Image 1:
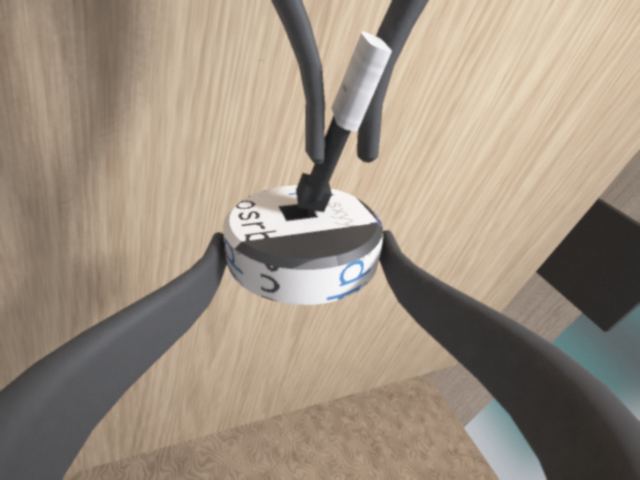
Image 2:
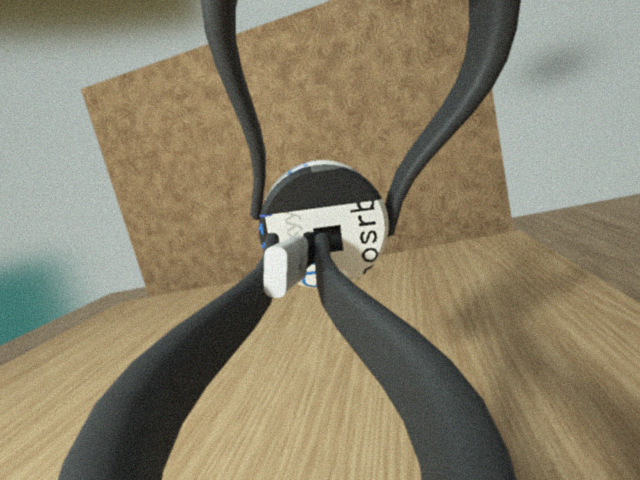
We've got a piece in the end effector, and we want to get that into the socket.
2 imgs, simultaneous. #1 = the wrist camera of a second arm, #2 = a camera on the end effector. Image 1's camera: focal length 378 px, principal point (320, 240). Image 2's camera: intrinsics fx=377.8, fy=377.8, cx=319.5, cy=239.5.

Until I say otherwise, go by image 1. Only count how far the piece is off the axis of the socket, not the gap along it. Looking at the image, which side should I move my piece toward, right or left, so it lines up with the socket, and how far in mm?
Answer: Left, 4.0 mm
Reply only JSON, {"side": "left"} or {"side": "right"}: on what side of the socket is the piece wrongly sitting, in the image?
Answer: {"side": "right"}
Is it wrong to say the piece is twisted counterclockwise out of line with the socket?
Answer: Yes
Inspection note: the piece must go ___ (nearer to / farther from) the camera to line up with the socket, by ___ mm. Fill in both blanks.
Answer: Nearer to, 1.4 mm
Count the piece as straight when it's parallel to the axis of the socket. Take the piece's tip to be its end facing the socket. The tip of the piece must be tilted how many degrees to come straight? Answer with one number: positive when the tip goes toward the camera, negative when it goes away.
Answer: +7°
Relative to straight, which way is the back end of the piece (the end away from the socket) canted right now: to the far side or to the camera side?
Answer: Camera side
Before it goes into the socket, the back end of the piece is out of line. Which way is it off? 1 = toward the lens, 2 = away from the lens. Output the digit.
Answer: 1
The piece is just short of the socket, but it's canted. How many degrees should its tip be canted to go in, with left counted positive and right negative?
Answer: -17°
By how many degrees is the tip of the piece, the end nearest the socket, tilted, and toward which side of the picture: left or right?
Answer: 17° to the left
